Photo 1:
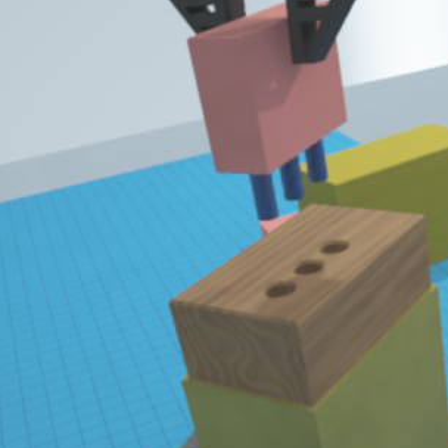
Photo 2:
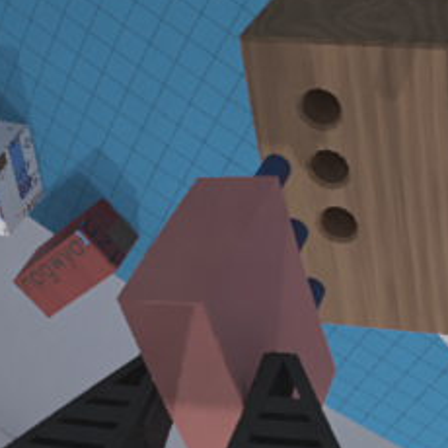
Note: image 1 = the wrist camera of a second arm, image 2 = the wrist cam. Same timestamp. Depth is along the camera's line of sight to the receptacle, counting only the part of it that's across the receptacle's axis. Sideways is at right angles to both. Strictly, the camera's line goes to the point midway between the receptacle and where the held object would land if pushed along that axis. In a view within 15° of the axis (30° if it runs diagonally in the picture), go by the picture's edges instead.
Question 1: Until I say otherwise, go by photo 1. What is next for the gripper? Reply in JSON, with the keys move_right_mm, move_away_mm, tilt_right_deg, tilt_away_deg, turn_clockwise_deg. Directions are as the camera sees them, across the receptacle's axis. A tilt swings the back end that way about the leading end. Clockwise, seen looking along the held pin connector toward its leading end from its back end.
{"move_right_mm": 0.2, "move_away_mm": 0.1, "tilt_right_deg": 0, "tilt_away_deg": 0, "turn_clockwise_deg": 5}
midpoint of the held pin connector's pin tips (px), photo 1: (294, 197)
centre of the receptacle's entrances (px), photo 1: (307, 266)
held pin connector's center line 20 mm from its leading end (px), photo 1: (279, 110)
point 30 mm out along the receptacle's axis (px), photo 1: (286, 146)
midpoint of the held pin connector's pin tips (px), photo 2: (295, 230)
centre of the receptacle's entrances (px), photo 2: (328, 168)
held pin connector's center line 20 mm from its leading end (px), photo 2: (252, 313)
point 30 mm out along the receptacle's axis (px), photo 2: (269, 279)
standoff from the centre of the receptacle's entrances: 18.0 mm
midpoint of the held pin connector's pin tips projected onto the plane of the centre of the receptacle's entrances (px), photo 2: (328, 167)
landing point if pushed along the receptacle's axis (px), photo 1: (307, 267)
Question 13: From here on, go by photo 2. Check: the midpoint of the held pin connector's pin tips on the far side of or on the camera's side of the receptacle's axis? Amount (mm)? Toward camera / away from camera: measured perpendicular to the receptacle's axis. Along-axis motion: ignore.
0.2 mm to the camera's side
